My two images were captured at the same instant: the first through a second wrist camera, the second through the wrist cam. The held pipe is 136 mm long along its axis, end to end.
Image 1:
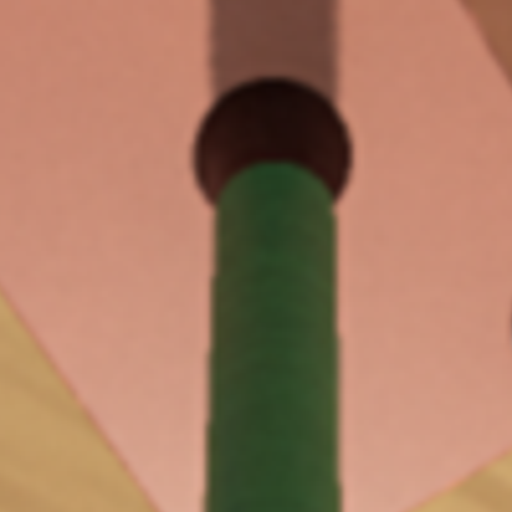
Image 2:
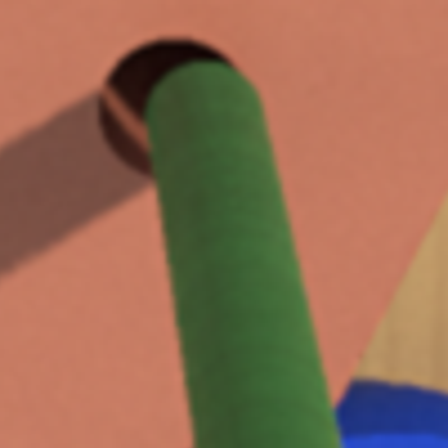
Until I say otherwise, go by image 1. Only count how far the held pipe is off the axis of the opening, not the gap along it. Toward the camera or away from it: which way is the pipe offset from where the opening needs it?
Away
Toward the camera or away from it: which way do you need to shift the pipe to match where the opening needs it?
Toward
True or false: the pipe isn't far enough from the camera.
False
